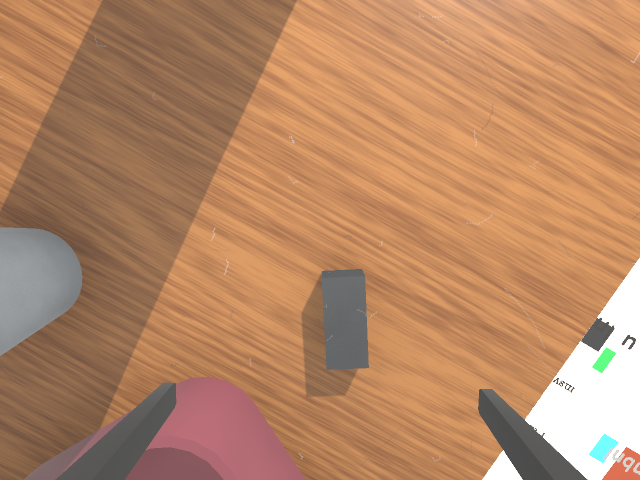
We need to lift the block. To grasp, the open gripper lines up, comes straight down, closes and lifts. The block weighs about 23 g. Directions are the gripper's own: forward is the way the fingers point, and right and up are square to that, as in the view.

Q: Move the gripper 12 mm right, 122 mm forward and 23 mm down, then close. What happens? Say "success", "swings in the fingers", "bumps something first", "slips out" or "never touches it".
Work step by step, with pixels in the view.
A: Open fingertips: (278, 327) and (418, 329)
Their height above the table: 14 mm
Way in: clear.
The fingers overlap it by 6 mm from their tips.
Width at the pads: 23 mm
Once gripped, the pads press on it head-on.
Weight: about 23 g
Center of mass: (344, 317), 5 mm horizontally from the middle of where it's gripped
The pads can hold that.
Answer: success
